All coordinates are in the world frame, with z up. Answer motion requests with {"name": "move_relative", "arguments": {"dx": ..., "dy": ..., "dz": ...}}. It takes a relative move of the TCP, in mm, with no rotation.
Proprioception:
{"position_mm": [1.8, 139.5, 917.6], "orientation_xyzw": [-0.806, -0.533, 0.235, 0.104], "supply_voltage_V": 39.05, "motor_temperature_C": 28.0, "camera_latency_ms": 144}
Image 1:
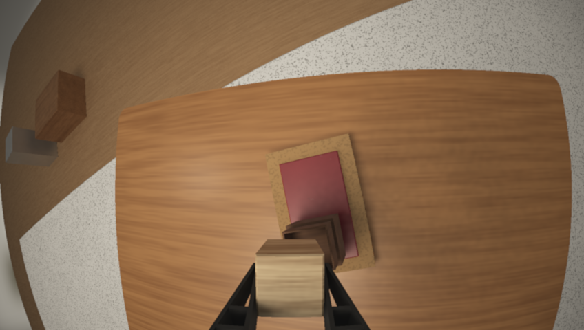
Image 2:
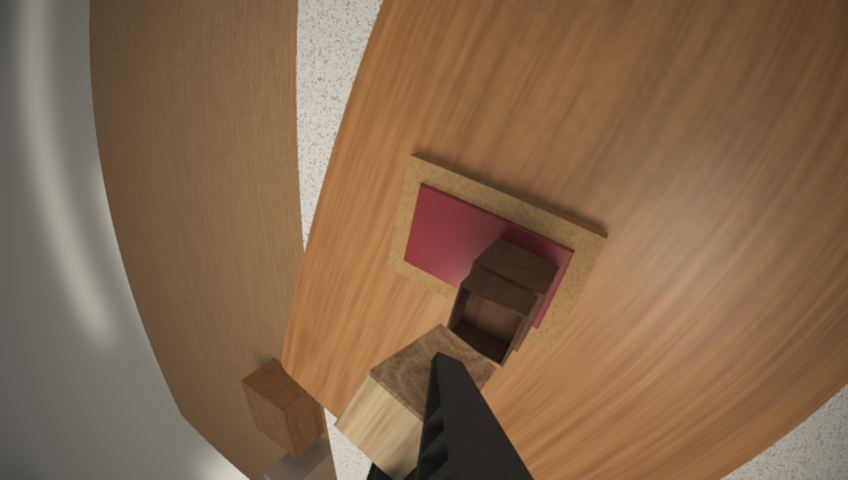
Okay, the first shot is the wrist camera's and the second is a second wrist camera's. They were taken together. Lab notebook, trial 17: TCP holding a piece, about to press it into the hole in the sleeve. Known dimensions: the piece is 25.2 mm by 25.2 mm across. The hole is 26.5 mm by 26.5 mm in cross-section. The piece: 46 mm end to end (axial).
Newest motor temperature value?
28.0 C
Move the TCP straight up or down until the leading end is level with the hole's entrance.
{"name": "move_relative", "arguments": {"dx": 0.0, "dy": 0.0, "dz": -25.5}}
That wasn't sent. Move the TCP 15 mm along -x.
{"name": "move_relative", "arguments": {"dx": -15.0, "dy": 0.0, "dz": 0.0}}
